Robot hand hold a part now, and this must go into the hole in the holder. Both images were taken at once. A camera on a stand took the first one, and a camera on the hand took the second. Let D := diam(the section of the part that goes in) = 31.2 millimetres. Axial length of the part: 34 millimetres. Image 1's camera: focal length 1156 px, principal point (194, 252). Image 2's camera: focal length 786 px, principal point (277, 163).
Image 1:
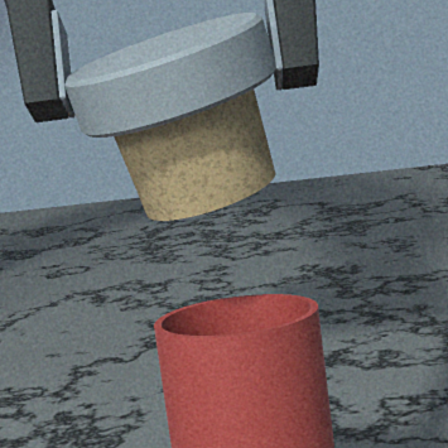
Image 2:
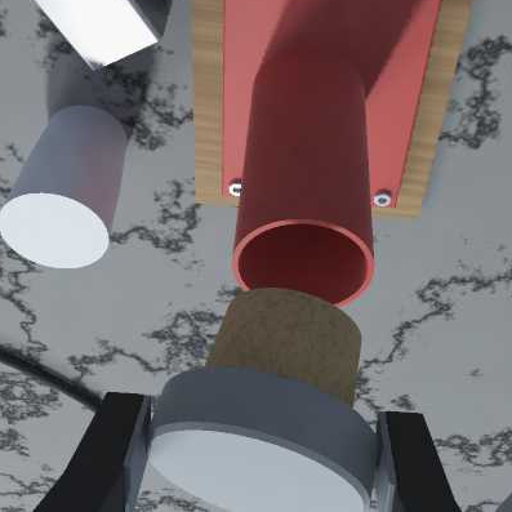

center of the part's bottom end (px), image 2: (293, 327)

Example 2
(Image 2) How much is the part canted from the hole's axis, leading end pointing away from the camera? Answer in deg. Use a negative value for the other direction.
-6
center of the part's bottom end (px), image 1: (210, 193)
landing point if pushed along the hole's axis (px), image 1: (225, 305)
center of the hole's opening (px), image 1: (235, 314)

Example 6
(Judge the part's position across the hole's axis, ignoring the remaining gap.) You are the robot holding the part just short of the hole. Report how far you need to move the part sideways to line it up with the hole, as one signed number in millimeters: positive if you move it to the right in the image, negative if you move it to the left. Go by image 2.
+1.6 mm

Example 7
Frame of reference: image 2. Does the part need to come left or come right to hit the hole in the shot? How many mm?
Right, 1.6 mm
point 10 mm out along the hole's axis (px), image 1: (229, 268)
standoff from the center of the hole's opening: 25.1 mm
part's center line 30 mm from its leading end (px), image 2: (258, 464)
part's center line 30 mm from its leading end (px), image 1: (166, 61)
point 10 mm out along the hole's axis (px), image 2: (301, 301)

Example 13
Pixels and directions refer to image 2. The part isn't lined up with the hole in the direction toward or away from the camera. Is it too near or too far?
Too near

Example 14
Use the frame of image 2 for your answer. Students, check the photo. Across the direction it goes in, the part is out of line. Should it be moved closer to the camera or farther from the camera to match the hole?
Farther

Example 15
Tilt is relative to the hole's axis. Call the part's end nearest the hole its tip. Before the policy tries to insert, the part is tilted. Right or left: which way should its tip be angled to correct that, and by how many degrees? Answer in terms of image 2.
Left, 11 degrees

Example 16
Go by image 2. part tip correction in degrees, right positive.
-11
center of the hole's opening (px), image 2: (302, 268)
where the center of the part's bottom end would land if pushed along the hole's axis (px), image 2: (297, 240)
